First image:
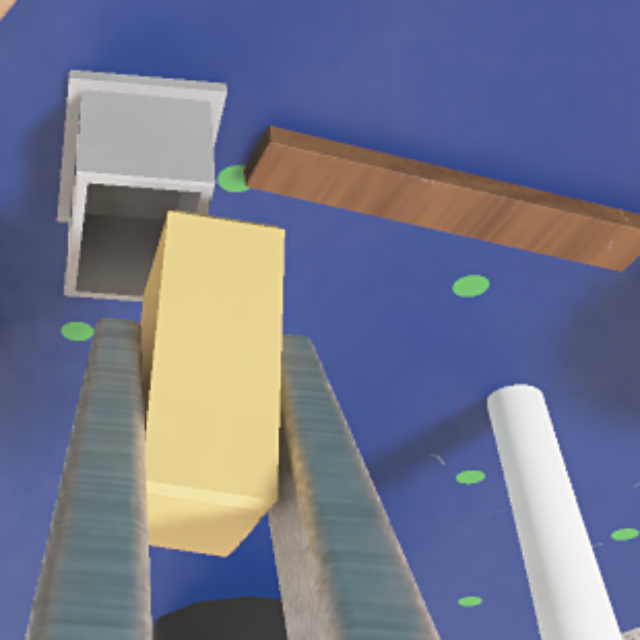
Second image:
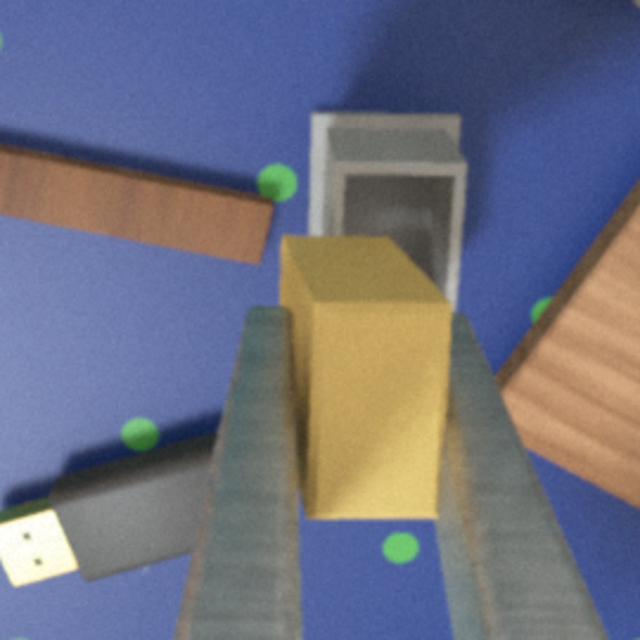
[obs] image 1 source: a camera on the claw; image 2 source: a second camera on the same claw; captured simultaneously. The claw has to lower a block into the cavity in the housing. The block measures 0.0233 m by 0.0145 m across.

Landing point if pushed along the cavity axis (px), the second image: (327, 297)
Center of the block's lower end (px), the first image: (209, 257)
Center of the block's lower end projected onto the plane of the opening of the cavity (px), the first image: (208, 220)
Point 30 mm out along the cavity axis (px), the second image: (429, 362)
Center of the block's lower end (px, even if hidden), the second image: (330, 318)
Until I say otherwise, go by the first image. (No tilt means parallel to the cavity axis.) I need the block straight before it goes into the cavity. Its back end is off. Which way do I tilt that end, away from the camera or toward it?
Toward the camera.
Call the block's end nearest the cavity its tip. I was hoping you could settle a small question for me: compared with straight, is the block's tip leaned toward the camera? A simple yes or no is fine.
Yes
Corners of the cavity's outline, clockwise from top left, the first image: (87, 182), (201, 192), (176, 299), (75, 291)
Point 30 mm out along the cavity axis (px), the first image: (131, 438)
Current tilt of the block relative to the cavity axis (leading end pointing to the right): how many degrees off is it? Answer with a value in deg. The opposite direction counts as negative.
5.6
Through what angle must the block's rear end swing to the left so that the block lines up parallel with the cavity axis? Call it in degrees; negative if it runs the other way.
-5.6
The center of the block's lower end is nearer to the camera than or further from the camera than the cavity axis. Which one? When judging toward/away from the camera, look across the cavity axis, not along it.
Nearer
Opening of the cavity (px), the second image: (395, 255)
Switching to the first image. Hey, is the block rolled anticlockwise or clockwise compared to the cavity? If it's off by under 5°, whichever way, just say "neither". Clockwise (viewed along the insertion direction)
neither
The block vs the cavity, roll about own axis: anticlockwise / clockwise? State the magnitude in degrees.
Clockwise, 1.4°
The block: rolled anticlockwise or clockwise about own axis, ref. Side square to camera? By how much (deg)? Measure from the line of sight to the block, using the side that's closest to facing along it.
Clockwise, 8.4°
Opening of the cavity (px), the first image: (134, 244)
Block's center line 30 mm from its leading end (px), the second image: (371, 398)
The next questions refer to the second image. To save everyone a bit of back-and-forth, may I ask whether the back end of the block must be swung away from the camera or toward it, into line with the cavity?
Away
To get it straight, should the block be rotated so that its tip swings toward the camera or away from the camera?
Toward the camera
